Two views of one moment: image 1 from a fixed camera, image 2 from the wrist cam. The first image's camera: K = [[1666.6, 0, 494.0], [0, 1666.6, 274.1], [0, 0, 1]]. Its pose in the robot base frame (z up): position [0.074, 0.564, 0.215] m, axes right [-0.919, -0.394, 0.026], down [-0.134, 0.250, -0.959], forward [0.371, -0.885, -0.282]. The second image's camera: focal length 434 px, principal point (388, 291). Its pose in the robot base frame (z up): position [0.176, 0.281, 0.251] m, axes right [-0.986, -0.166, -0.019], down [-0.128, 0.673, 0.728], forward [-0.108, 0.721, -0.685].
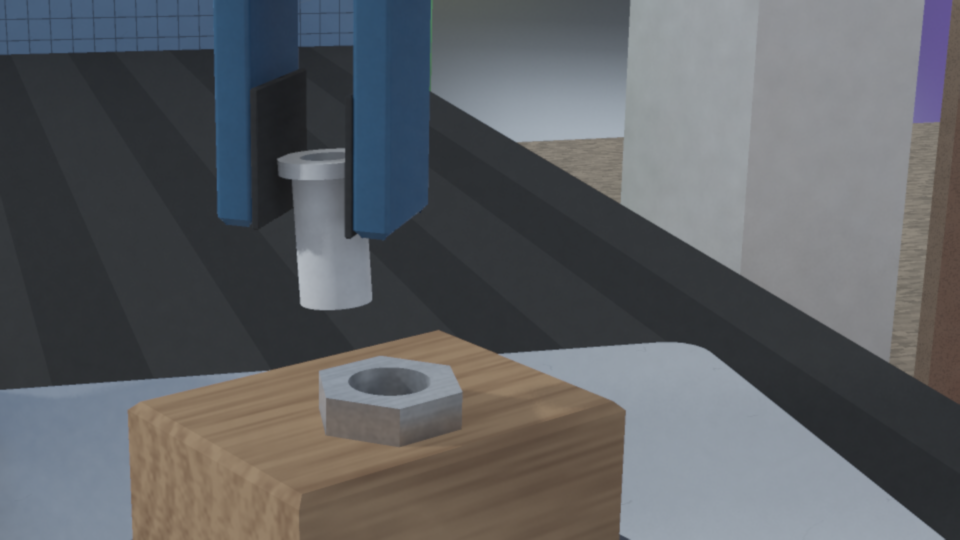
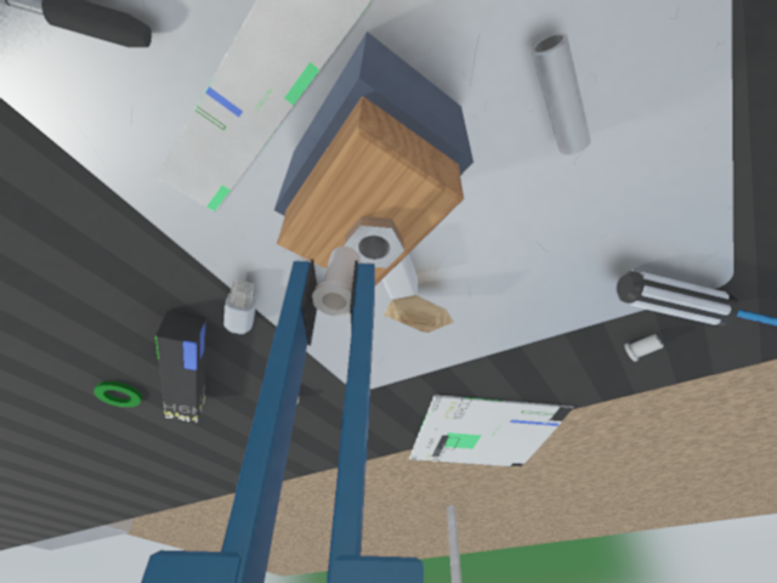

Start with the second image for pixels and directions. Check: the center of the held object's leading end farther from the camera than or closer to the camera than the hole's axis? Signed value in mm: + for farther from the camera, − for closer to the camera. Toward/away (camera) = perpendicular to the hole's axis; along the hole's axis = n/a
-3

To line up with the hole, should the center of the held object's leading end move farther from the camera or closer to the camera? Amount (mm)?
3 mm farther

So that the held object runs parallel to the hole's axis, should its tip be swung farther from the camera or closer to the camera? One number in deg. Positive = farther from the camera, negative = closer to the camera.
-2

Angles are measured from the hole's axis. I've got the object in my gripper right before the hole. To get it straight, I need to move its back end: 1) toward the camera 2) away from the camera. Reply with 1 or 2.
2

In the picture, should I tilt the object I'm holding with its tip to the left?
Yes

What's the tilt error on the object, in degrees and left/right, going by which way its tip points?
5° right
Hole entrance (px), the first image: (389, 381)
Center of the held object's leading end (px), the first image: (336, 301)
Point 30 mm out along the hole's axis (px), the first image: (391, 158)
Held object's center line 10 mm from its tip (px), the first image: (331, 227)
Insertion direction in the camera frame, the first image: [-0.03, 0.96, 0.28]
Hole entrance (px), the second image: (374, 247)
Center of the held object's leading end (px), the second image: (345, 258)
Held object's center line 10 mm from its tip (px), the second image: (340, 279)
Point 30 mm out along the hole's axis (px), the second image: (369, 315)
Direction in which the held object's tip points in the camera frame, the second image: [0.10, -0.70, 0.71]
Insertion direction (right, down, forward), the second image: [0.02, -0.73, 0.68]
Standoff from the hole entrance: 9 mm
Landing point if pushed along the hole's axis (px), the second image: (348, 239)
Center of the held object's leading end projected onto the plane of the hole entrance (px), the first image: (336, 366)

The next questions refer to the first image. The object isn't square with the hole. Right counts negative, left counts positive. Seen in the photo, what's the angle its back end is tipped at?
4°

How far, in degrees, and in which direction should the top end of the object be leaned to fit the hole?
4° to the right

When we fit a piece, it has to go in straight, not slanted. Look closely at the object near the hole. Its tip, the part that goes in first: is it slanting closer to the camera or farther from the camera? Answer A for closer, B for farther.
A

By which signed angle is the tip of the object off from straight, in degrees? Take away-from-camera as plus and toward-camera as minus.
-4°
